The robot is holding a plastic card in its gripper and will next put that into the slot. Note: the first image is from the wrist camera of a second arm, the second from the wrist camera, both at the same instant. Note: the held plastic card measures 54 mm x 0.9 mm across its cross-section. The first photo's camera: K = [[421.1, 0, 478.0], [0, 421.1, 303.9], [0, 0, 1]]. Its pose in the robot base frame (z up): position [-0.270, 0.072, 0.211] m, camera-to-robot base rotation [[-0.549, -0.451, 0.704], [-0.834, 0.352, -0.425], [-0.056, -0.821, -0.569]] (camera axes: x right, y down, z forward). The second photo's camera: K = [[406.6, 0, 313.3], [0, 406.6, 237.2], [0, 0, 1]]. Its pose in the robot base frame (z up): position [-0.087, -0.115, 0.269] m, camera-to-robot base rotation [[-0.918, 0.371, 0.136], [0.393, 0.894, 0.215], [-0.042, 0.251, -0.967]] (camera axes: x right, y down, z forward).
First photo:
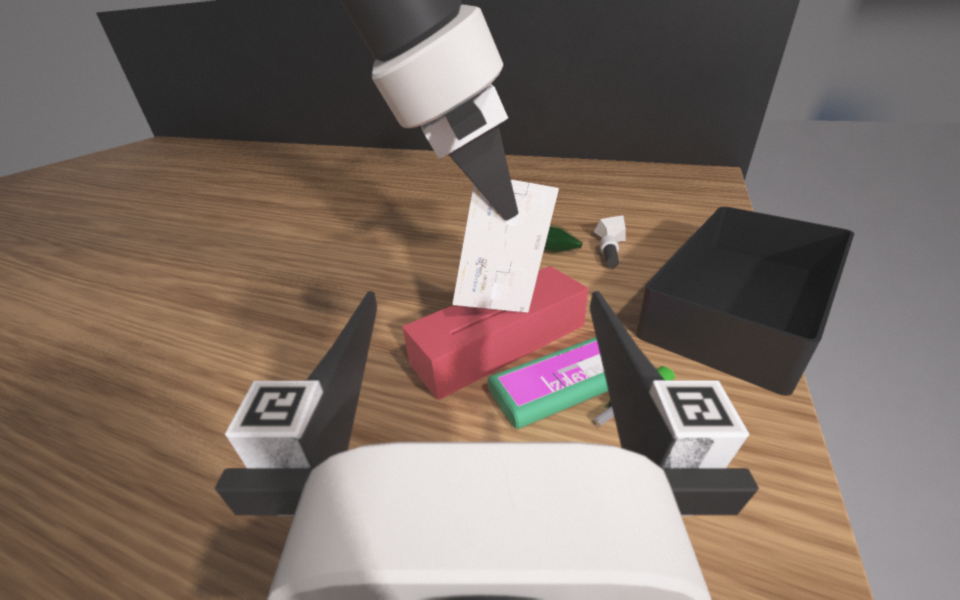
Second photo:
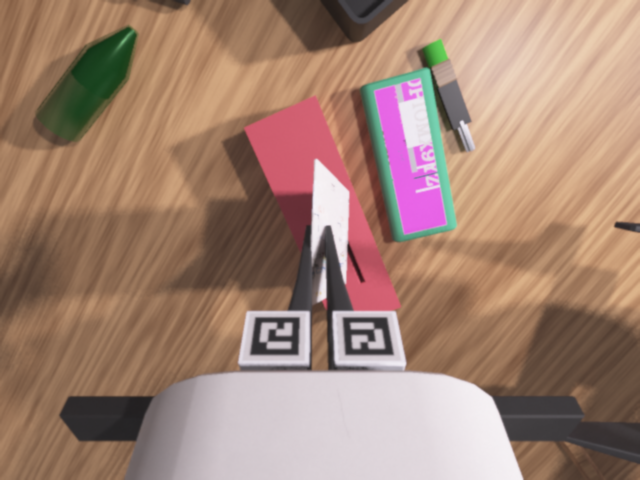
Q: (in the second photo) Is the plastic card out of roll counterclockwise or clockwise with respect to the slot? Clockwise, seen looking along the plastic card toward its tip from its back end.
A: clockwise

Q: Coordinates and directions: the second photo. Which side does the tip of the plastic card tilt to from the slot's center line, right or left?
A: right

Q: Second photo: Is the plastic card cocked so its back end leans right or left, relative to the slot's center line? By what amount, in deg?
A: left, 10.7°

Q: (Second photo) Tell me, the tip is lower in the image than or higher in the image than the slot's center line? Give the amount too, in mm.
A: higher, 4 mm

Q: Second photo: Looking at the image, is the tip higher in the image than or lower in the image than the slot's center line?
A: higher

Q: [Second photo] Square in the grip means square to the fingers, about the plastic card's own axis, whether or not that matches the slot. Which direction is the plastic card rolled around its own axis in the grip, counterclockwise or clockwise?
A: clockwise

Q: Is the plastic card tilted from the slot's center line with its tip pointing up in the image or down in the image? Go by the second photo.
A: down

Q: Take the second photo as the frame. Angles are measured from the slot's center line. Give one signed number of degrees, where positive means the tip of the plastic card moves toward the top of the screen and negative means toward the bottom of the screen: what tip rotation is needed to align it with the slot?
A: 15.9
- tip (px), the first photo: (491, 308)
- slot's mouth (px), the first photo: (486, 317)
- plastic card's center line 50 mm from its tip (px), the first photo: (506, 237)
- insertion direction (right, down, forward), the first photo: [0.06, 0.82, 0.57]
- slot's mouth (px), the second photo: (345, 241)
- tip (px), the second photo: (346, 238)
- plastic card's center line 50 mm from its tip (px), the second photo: (330, 235)
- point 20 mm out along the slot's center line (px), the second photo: (346, 251)
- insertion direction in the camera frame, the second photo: [0.04, -0.25, 0.97]
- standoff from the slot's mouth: 8 mm
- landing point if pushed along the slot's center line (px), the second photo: (346, 235)
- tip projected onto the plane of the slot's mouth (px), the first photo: (491, 317)

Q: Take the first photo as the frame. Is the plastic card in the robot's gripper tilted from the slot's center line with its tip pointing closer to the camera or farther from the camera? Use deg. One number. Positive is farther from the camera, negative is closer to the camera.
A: -13.6

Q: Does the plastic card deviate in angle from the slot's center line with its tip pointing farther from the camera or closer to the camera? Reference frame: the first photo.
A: closer
